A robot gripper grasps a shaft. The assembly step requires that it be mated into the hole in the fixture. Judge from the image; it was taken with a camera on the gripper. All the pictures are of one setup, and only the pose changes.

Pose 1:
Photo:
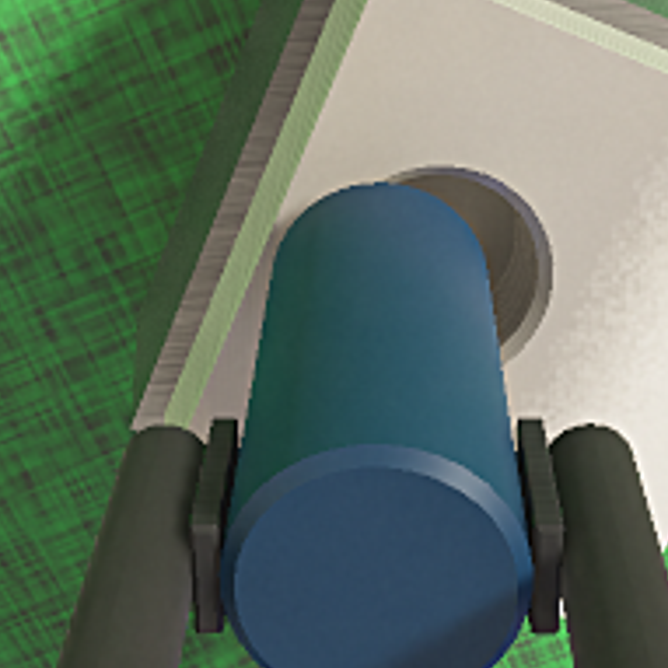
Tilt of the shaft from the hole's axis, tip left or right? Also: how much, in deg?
6 deg right

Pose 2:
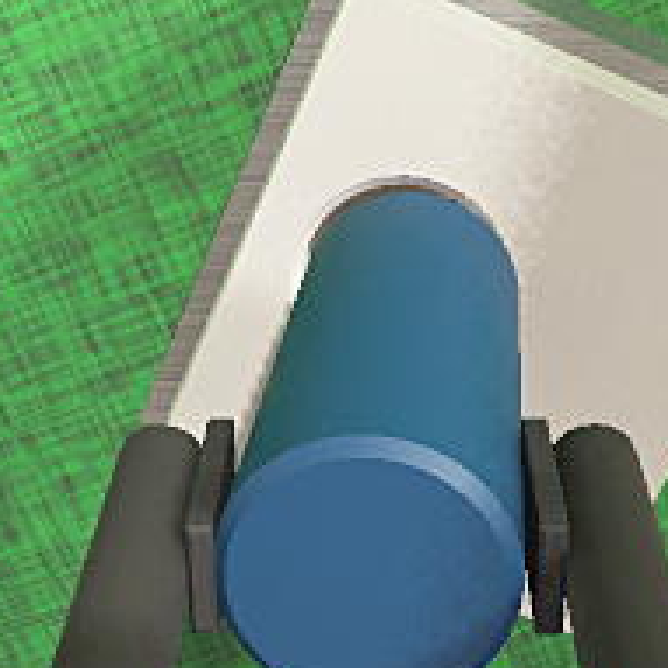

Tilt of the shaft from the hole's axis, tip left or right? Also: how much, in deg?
4 deg right

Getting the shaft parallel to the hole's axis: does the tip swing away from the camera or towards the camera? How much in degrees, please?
2 deg away

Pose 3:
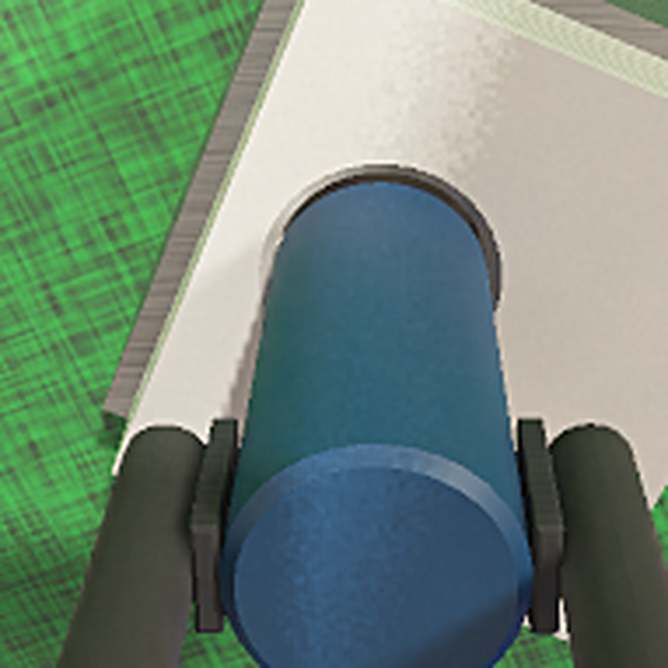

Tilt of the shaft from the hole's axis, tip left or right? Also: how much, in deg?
0 deg

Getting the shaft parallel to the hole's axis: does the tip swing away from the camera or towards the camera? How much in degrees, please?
1 deg towards
